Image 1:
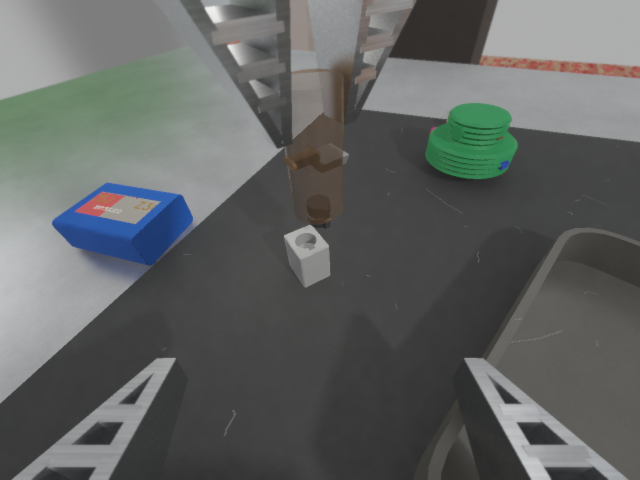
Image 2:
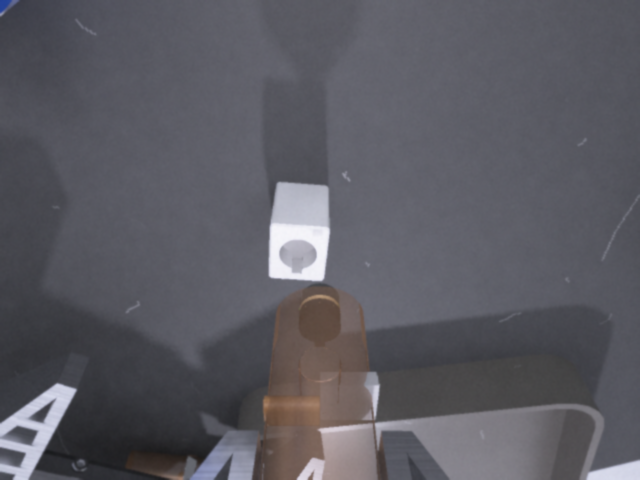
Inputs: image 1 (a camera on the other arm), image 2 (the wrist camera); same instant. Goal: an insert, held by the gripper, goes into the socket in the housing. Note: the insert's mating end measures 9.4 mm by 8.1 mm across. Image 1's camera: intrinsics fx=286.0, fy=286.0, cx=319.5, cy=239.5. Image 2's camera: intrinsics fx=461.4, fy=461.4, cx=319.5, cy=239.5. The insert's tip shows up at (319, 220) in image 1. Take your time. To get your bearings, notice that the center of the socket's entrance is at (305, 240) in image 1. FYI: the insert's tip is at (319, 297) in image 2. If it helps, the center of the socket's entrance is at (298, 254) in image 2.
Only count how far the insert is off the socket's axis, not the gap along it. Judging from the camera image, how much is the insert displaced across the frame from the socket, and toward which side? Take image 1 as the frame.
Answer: 5.8 mm toward the right
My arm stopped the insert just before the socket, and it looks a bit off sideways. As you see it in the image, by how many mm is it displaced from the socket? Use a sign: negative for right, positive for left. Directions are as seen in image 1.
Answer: -5.8 mm
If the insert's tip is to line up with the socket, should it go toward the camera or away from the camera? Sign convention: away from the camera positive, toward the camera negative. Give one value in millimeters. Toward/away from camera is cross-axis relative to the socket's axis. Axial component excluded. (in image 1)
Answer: 0.6
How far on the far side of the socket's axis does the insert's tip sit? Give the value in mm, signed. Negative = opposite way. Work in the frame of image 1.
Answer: -0.6
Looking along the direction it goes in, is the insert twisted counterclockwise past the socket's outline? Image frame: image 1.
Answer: Yes.
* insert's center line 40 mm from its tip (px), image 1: (311, 106)
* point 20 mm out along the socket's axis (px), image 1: (300, 198)
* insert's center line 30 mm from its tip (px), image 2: (319, 432)
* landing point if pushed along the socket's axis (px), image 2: (319, 266)
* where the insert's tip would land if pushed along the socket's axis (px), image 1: (320, 239)
